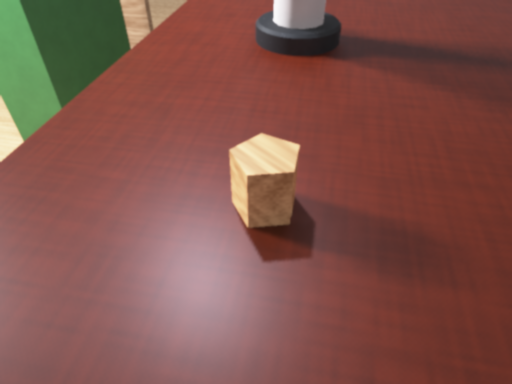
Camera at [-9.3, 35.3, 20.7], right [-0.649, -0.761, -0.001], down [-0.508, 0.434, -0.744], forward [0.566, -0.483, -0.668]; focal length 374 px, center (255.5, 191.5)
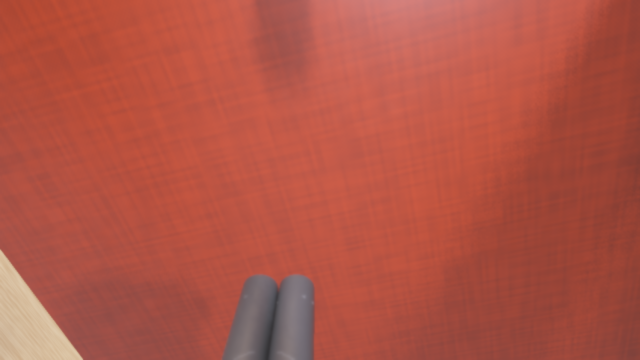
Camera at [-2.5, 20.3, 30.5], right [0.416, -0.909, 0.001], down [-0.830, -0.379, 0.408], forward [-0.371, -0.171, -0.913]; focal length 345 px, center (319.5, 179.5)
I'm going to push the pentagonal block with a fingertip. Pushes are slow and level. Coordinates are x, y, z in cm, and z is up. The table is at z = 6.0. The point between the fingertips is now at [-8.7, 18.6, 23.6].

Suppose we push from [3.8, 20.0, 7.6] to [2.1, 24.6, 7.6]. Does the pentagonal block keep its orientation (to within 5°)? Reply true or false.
true

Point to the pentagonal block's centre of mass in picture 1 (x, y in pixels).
[265, 181]
